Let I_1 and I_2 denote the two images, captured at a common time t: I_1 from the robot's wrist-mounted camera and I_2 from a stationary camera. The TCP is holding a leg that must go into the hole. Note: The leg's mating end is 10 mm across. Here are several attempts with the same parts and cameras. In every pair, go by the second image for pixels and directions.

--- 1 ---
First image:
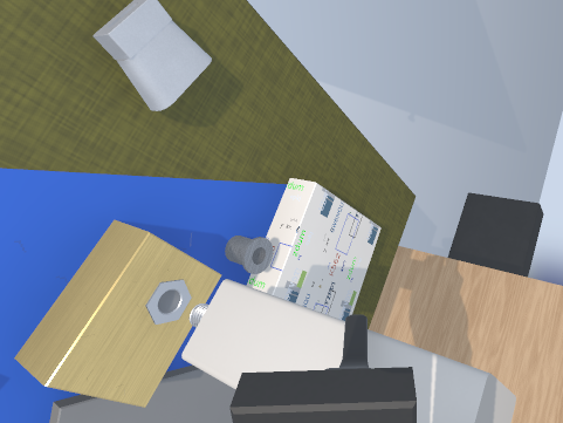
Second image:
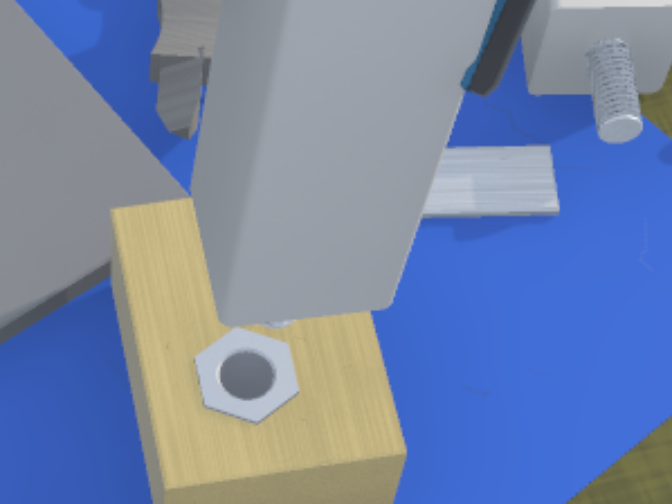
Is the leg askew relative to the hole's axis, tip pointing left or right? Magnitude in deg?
4 degrees left
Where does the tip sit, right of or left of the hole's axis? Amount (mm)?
4 mm right
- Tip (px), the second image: (273, 306)
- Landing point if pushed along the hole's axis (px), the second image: (265, 373)

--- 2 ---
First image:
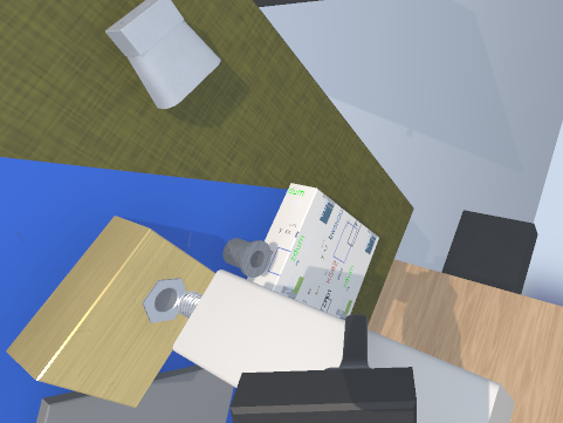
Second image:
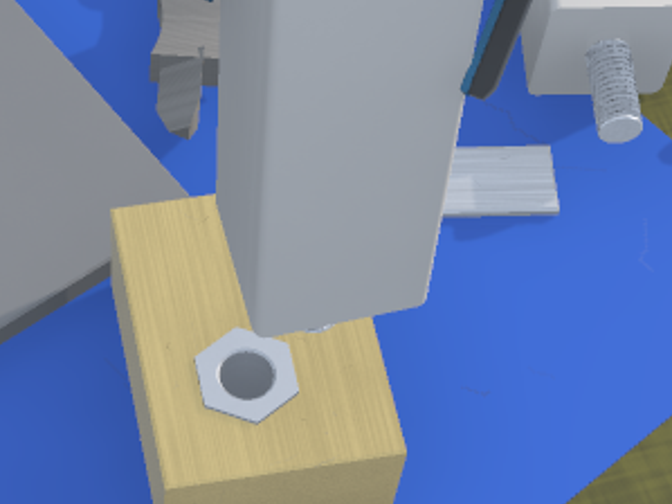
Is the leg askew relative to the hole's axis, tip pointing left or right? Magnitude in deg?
2 degrees right
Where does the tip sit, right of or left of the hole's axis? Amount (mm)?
11 mm right
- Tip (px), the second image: (313, 311)
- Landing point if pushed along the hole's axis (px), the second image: (302, 377)
